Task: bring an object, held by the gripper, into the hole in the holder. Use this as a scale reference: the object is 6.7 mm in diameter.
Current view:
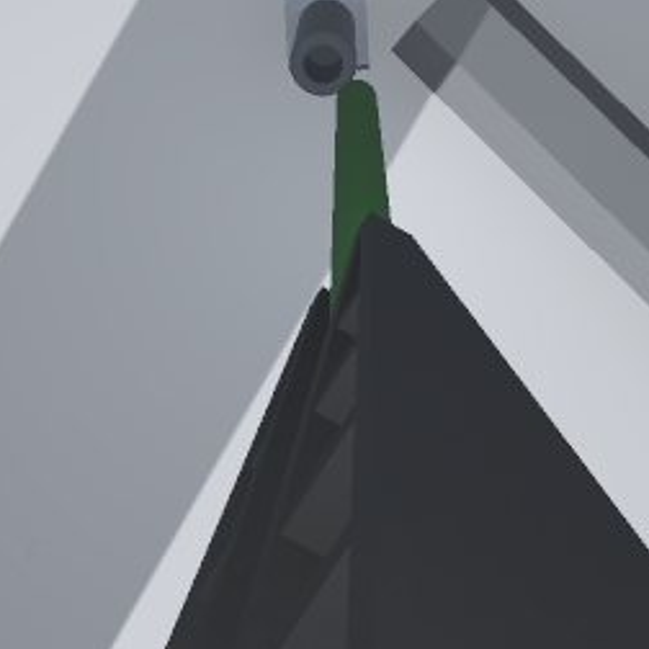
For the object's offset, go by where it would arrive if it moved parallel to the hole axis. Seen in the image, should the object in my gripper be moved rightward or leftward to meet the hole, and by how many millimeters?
Leftward, 5.7 mm
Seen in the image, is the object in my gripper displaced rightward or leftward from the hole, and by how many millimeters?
Rightward, 5.7 mm
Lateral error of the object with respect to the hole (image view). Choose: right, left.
Right
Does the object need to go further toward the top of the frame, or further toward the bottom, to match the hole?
Further toward the top
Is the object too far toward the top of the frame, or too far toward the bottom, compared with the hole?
Too far toward the bottom
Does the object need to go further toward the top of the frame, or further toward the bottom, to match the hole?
Further toward the top
